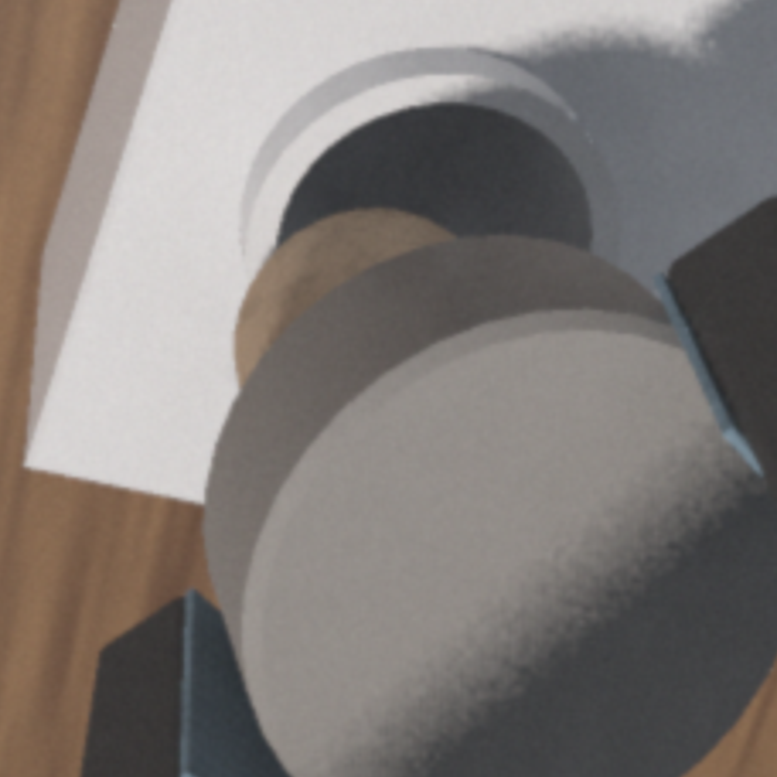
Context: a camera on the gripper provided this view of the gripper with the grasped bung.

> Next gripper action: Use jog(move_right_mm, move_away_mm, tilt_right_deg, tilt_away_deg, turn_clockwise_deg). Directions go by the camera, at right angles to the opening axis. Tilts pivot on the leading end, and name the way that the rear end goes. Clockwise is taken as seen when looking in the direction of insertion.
jog(8.9, -4.2, -10, 4, 0)
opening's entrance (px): [434, 249]
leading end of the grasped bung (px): [363, 334]
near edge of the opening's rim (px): [390, 111]
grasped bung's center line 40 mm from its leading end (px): [538, 595]
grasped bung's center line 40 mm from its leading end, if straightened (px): [456, 664]
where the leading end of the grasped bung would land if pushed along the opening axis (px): [357, 314]
